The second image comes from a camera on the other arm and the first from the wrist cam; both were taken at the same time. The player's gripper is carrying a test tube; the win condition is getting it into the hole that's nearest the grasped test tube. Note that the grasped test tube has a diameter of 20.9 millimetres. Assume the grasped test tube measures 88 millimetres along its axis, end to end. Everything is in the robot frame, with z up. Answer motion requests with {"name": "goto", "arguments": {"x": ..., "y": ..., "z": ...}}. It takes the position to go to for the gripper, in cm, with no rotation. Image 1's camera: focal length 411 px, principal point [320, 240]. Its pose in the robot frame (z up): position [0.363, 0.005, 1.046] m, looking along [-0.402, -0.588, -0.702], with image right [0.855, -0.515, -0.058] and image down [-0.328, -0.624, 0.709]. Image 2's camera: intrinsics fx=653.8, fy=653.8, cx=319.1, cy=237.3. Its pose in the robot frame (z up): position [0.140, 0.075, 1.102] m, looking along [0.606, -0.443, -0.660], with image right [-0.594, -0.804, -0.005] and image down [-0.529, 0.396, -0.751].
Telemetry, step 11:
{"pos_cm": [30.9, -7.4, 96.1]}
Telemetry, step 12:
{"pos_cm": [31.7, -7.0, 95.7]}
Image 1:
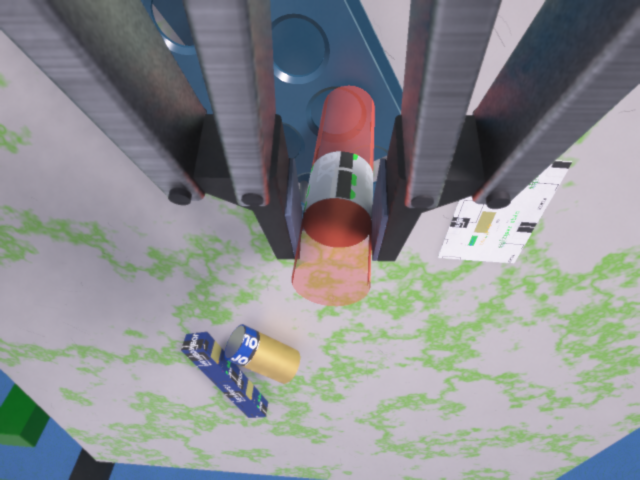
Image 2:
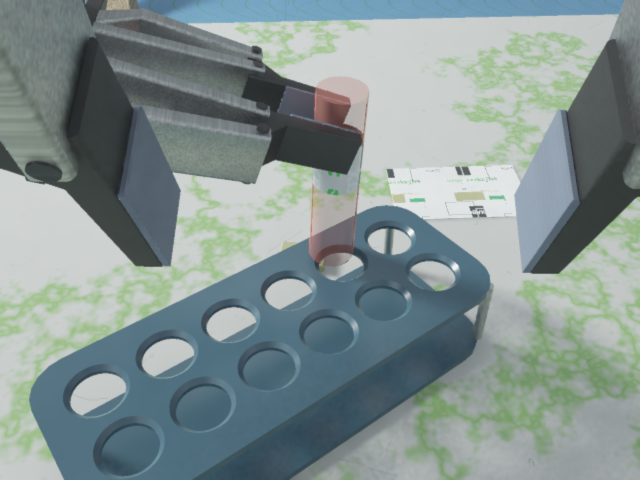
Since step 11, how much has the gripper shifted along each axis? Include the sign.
[0.8, 0.4, -0.4]

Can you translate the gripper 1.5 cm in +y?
{"name": "goto", "arguments": {"x": 31.7, "y": -5.5, "z": 95.7}}
